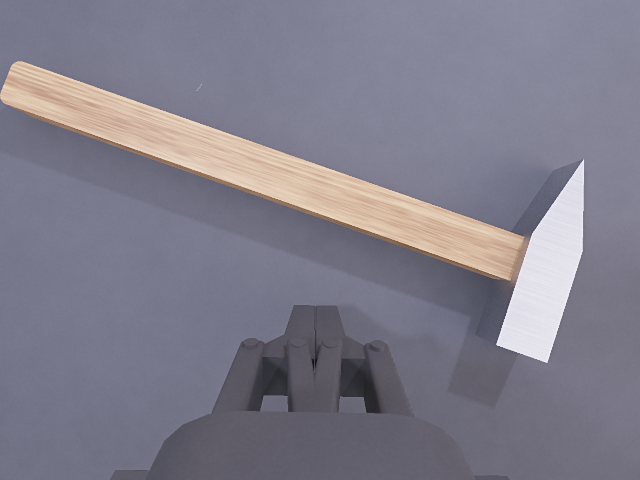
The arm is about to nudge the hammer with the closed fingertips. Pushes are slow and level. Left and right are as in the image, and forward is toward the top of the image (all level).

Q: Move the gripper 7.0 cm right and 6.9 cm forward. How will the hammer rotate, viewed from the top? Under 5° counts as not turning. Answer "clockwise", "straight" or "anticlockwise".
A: clockwise
